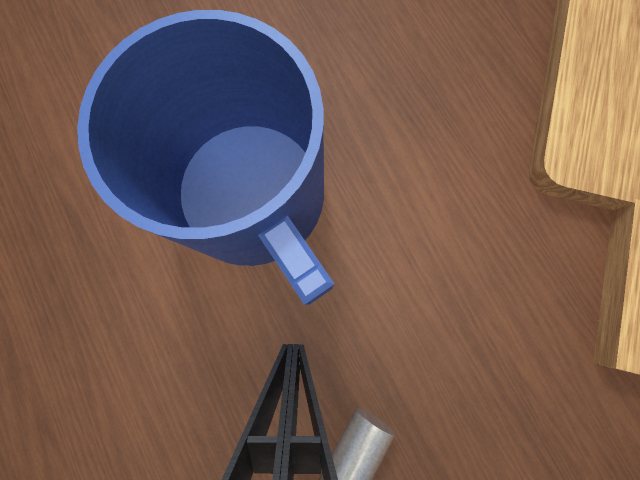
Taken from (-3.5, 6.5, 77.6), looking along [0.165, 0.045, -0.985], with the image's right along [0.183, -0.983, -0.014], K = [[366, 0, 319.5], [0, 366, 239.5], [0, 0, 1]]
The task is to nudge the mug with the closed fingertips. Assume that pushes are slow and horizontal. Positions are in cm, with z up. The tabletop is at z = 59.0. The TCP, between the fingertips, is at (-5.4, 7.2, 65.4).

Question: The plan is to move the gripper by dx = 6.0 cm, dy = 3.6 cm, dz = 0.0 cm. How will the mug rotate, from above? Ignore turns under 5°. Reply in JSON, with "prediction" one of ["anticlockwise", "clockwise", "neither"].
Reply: {"prediction": "neither"}

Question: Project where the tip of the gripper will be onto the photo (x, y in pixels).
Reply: (225, 164)

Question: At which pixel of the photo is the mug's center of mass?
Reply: (242, 180)

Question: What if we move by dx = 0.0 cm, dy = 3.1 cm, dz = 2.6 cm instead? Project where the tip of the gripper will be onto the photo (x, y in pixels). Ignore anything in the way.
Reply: (168, 348)

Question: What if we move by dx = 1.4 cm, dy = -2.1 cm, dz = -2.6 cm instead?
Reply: (359, 322)

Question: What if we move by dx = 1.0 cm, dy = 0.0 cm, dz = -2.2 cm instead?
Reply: (303, 322)

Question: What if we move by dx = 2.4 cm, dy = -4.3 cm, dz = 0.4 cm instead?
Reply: (442, 308)
